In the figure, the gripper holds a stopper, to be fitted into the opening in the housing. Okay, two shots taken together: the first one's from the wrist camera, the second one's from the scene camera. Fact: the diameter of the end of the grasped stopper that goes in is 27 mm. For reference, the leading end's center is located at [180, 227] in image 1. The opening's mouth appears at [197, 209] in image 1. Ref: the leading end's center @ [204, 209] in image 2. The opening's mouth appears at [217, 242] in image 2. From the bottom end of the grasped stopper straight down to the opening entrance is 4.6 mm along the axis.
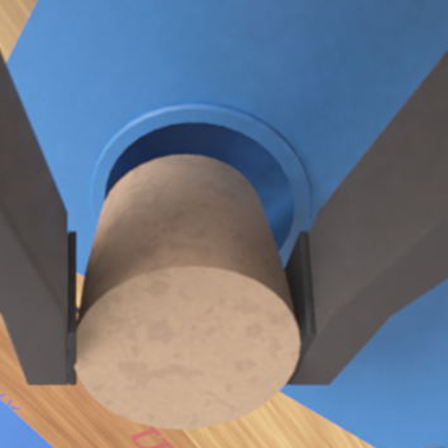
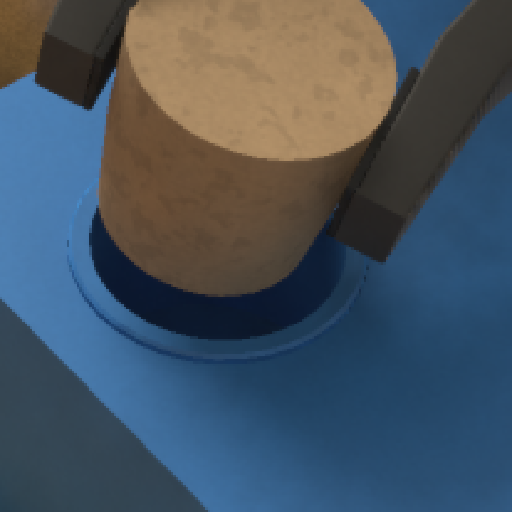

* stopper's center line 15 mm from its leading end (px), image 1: [182, 297]
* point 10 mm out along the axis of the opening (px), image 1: [186, 253]
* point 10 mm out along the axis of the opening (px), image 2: [222, 180]
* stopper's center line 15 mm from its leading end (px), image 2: [236, 121]
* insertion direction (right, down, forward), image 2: [0.02, 0.70, 0.72]
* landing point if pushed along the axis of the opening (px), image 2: [202, 237]
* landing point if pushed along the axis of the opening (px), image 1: [185, 208]
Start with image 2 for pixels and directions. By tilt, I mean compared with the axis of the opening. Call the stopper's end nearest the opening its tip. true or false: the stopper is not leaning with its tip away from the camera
false
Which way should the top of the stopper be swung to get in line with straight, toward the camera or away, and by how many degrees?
Away from the camera, 2°
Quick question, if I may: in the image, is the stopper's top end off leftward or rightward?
It is off 10° rightward.
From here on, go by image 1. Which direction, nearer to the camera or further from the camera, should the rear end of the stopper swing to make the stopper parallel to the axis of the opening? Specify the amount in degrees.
further, 2°
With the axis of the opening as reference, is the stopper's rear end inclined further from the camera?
no
